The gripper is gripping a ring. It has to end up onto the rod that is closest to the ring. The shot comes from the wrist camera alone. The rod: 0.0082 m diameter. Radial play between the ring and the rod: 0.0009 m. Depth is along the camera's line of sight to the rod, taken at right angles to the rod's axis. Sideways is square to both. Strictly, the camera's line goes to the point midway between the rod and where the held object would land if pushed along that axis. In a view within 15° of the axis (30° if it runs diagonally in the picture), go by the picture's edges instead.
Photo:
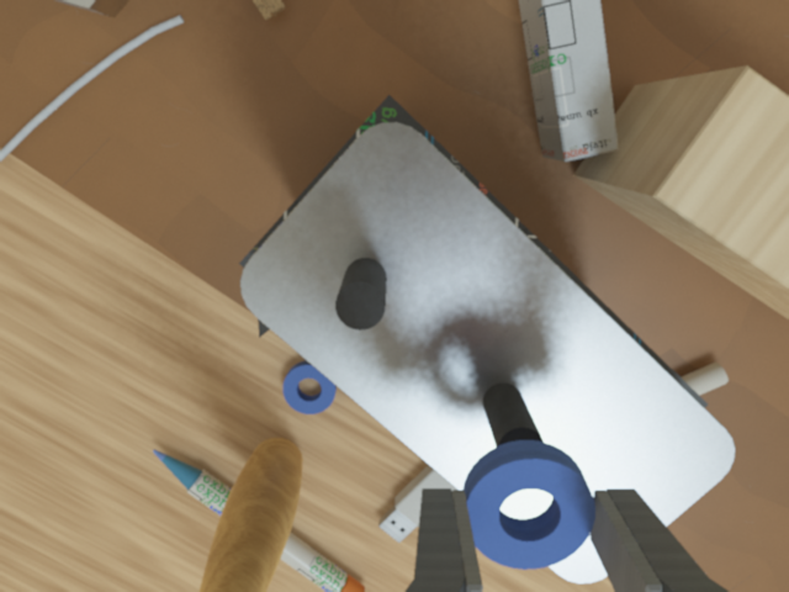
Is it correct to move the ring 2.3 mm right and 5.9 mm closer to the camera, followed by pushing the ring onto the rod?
Not yet. Tilt the ring's tail end 2 degrees right and 3 degrees closer to the camera, pivoting on its leading end. Then make that move, and slide it straight on.
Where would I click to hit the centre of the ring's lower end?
(523, 493)
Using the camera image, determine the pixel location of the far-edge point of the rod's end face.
(528, 469)
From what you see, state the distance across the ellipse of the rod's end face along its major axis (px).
48 px
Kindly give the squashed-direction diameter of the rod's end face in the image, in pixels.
43 px
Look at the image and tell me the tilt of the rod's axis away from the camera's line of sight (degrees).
29 degrees
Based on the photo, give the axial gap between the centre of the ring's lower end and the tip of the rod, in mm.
3.7 mm
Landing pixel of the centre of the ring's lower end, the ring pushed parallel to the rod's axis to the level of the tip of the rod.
(519, 482)
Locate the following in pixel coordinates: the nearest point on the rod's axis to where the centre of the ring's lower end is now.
(525, 459)
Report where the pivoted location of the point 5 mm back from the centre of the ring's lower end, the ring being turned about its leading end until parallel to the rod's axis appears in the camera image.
(529, 510)
